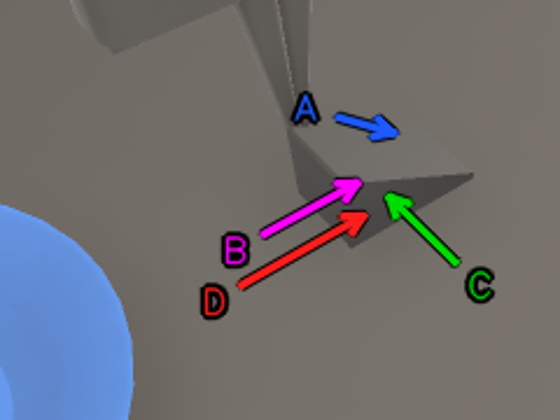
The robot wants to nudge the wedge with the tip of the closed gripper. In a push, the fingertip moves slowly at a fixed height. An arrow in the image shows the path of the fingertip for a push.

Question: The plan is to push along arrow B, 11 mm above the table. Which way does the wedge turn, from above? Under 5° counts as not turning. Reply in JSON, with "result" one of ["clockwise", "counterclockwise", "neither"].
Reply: {"result": "neither"}
